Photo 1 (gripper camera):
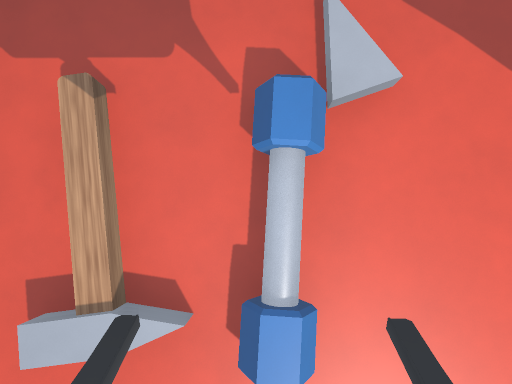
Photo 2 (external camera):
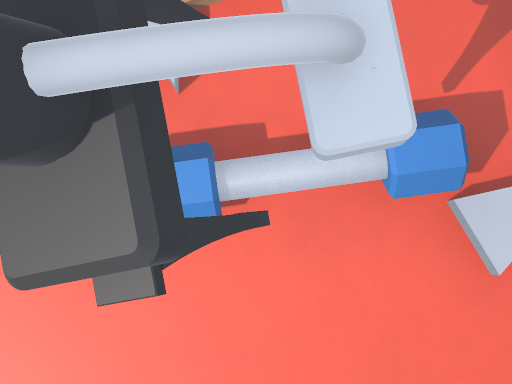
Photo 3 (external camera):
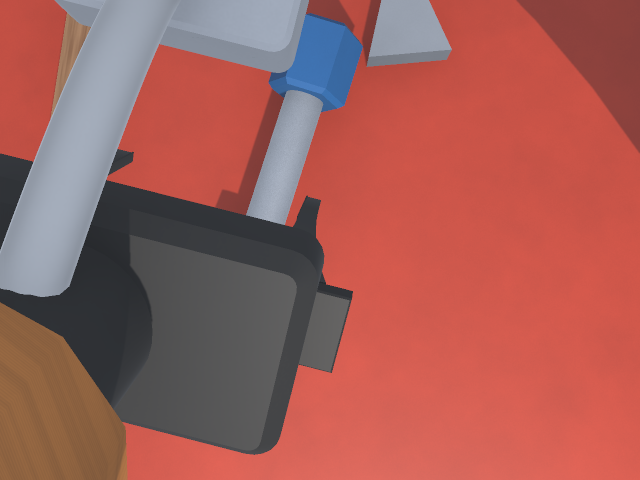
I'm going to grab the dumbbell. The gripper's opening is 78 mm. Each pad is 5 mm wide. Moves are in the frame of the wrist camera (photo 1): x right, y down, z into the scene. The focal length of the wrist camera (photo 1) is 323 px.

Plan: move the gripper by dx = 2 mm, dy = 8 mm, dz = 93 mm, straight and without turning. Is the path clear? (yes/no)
yes

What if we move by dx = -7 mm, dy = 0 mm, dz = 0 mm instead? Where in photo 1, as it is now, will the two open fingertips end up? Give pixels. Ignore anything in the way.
(118, 319) and (364, 322)

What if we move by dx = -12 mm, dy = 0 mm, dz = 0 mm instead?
(103, 319) and (349, 322)

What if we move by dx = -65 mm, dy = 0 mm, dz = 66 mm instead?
(60, 269) and (209, 271)
